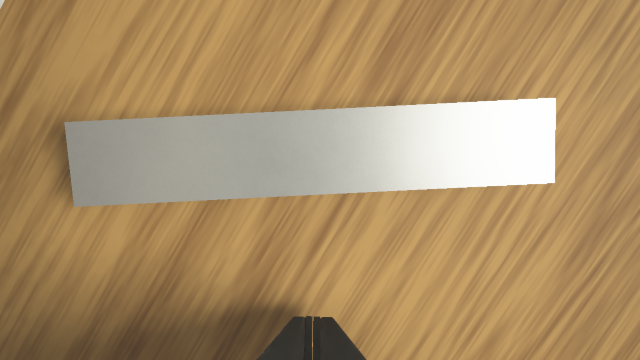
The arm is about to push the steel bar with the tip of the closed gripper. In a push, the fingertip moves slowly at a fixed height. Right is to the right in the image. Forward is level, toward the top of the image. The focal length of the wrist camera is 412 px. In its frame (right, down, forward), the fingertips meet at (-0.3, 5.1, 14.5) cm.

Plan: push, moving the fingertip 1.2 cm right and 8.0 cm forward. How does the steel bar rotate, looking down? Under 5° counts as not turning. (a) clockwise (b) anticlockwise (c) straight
b

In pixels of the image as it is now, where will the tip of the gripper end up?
(349, 95)

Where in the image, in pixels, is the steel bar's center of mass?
(312, 151)
